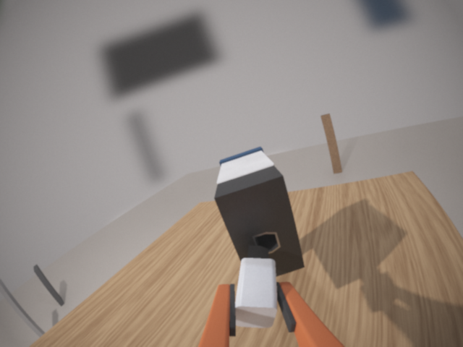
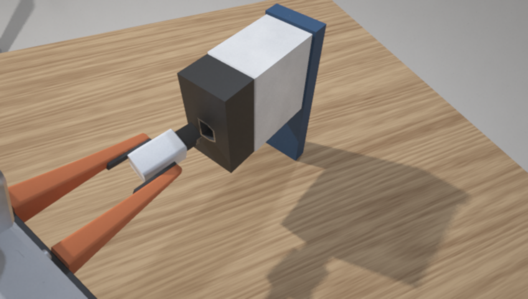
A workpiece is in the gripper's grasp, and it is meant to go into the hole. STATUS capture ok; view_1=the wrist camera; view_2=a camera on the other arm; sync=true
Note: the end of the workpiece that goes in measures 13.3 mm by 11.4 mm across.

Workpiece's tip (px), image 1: (257, 254)
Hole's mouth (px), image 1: (267, 243)
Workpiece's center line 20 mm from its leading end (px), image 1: (257, 279)
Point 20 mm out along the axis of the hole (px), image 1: (273, 265)
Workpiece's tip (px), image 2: (195, 132)
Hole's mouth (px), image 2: (207, 131)
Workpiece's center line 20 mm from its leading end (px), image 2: (170, 149)
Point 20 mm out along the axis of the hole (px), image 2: (184, 150)
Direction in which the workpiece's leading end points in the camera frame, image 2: [0.72, -0.53, 0.44]
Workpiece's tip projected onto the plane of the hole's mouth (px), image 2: (199, 129)
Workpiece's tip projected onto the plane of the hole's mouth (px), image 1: (257, 250)
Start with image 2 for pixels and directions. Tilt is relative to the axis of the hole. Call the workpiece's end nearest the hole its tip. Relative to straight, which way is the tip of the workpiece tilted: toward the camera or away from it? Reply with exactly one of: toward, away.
toward
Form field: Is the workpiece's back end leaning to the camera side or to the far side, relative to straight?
The back end leans 5° to the far side.
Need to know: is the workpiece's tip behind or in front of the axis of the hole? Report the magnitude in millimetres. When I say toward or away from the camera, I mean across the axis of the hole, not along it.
7 mm behind
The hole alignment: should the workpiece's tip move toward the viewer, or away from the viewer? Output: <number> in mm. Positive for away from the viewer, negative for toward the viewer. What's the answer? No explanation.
-7
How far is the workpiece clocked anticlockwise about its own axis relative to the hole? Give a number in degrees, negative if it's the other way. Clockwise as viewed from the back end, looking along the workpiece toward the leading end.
-19
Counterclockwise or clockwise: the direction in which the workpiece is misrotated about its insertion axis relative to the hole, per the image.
clockwise
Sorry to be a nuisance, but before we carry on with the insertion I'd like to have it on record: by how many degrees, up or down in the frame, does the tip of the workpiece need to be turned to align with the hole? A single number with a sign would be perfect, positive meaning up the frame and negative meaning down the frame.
+6°
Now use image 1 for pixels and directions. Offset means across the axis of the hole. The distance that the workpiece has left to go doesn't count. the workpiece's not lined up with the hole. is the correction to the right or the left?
to the right
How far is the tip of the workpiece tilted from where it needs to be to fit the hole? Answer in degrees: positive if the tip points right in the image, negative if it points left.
+8°
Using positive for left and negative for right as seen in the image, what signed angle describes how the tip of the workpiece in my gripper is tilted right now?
-8°
